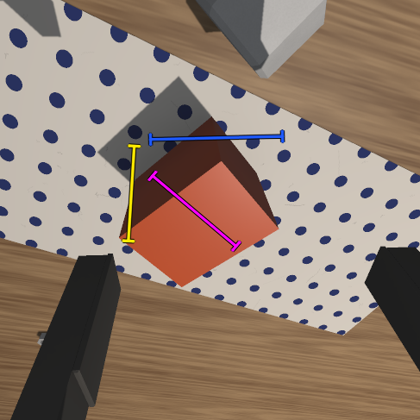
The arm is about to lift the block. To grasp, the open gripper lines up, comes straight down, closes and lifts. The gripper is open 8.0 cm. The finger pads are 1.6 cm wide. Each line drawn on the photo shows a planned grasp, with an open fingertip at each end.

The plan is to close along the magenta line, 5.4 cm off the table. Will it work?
Yes
